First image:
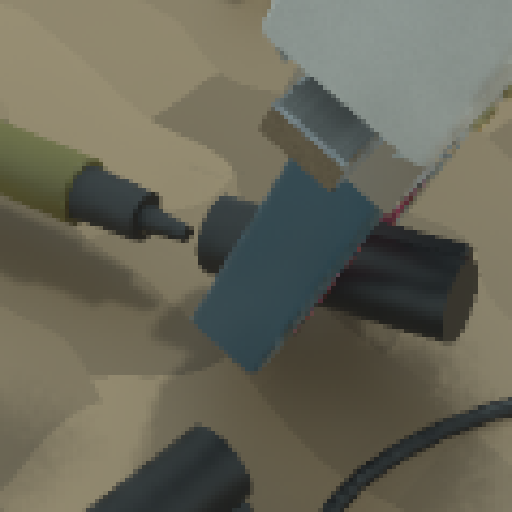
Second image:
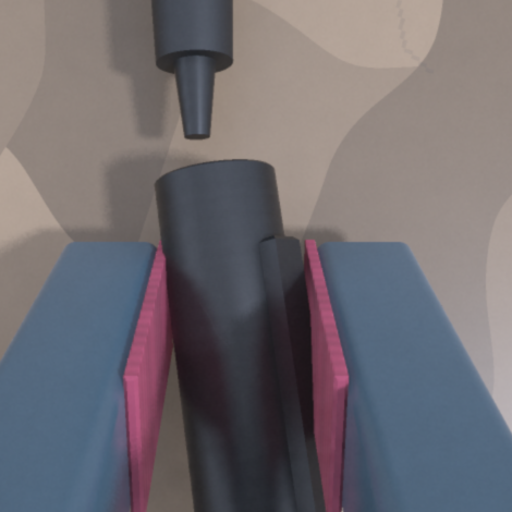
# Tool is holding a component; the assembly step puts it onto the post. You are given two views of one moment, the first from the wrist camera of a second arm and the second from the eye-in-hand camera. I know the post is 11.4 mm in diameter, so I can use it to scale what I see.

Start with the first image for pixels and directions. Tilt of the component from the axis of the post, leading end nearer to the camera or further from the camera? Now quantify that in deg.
nearer, 1°
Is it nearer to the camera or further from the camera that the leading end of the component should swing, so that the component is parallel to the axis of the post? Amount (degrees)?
further, 1°
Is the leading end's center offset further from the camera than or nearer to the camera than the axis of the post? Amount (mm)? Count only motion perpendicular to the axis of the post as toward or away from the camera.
further, 0.6 mm
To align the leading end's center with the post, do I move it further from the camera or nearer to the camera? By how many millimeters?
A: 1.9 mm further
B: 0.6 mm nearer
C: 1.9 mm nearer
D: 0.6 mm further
B
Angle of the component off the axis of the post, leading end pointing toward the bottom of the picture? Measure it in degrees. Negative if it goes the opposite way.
+6
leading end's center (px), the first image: [217, 234]
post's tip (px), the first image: [187, 234]
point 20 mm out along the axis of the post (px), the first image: [275, 270]
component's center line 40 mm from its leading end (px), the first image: [410, 288]
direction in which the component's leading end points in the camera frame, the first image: [-0.85, -0.28, 0.45]
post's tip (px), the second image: [197, 137]
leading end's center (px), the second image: [214, 176]
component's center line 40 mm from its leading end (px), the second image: [258, 498]
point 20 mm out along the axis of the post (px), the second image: [203, 290]
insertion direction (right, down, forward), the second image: [-0.04, -0.99, 0.13]
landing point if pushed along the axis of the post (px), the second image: [212, 134]
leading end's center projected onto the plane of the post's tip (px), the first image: [193, 224]
